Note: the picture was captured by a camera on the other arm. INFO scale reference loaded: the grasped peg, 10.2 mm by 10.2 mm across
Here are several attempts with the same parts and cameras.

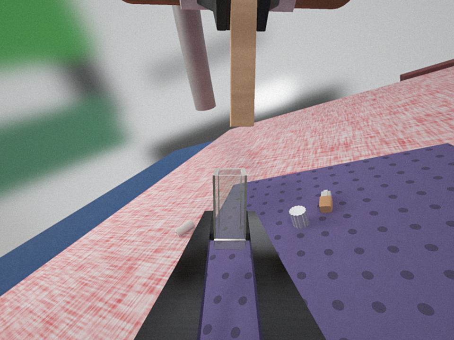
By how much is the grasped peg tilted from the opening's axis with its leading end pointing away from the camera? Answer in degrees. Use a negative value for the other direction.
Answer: -2.0
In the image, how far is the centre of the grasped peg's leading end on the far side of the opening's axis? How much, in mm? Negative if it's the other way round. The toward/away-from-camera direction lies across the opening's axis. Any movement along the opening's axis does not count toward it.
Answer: 0
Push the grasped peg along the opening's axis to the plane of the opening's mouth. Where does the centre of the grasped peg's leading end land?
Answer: (240, 171)

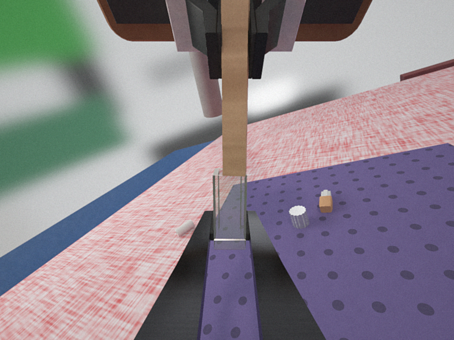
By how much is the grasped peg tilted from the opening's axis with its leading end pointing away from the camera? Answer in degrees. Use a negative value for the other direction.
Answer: 0.0
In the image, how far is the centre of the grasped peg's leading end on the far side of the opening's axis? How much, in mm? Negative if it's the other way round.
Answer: -4
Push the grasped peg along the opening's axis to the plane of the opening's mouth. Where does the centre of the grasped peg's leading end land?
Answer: (235, 173)

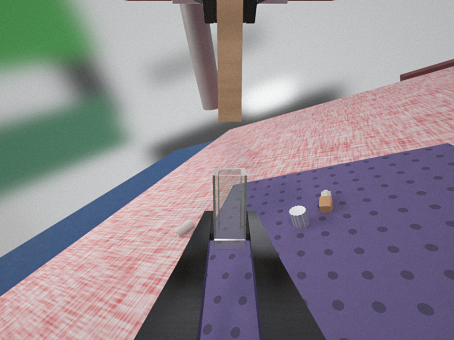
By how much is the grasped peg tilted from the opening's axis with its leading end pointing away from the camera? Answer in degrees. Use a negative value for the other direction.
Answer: 0.0
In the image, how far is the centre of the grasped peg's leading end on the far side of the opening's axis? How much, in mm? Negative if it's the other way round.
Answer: 0
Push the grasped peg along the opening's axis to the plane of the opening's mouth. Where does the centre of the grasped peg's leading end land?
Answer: (229, 171)

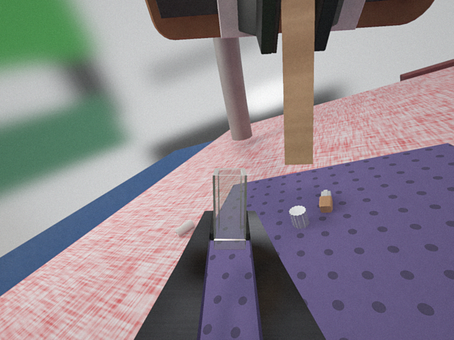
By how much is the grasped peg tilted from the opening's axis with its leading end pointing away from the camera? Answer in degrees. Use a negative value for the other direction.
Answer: 0.9
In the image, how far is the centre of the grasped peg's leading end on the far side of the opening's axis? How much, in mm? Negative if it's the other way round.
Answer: -12
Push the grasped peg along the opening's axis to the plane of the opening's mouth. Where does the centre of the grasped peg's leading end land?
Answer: (296, 181)

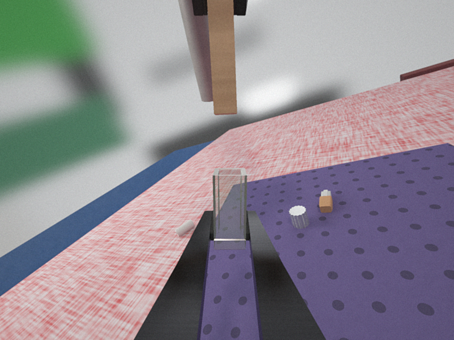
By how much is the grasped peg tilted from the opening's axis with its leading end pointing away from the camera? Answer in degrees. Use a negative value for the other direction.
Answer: -1.6
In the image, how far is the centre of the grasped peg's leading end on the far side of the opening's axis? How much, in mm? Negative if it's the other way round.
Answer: 0
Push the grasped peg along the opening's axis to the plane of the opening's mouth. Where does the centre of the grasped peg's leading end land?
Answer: (226, 171)

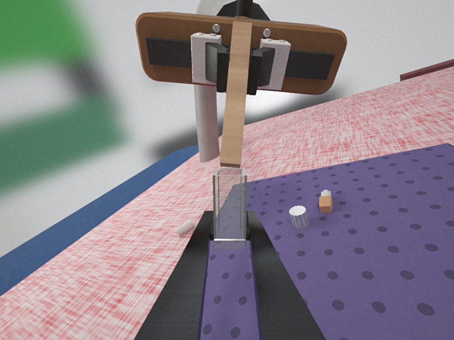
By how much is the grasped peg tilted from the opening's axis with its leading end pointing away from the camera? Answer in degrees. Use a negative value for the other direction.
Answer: -22.7
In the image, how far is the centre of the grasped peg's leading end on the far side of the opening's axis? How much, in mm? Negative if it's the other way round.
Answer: 3
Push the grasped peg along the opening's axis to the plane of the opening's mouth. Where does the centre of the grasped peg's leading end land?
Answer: (230, 170)

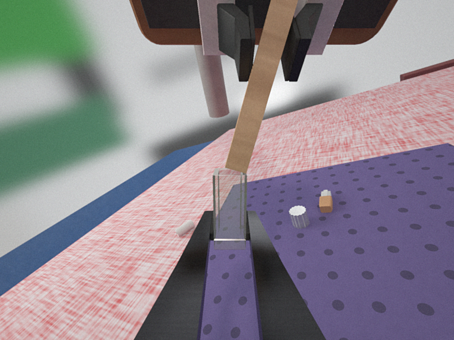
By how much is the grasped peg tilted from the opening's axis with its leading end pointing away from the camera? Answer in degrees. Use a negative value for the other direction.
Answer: -3.9
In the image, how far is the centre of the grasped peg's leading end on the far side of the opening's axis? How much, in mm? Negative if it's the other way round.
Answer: -2
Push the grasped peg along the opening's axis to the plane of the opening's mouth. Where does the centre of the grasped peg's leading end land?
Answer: (235, 172)

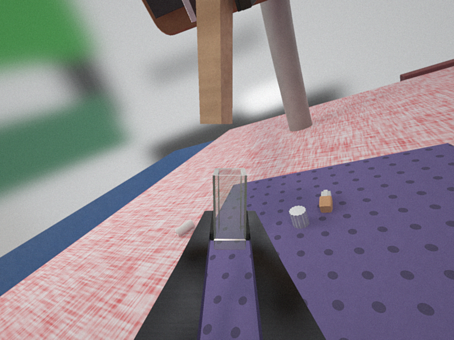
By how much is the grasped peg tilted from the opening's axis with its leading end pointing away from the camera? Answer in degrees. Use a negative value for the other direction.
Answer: 0.0
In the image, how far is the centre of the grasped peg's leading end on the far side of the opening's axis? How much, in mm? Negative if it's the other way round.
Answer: -7
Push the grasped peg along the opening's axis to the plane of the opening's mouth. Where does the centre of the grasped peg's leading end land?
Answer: (217, 175)
